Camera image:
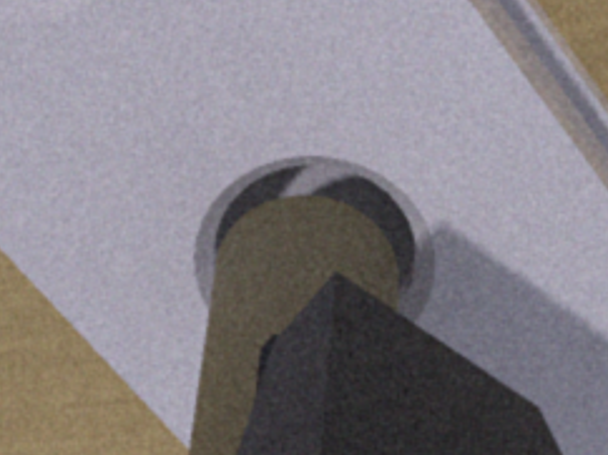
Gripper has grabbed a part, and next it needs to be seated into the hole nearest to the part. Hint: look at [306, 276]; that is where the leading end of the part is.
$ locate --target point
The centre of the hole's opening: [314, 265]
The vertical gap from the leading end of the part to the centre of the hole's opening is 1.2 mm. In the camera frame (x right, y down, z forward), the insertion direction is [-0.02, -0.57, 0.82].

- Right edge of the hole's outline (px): [416, 272]
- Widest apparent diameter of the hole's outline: 204 px
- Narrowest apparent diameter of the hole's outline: 177 px
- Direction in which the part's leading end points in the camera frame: [-0.02, -0.57, 0.82]
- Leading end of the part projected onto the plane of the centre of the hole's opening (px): [307, 269]
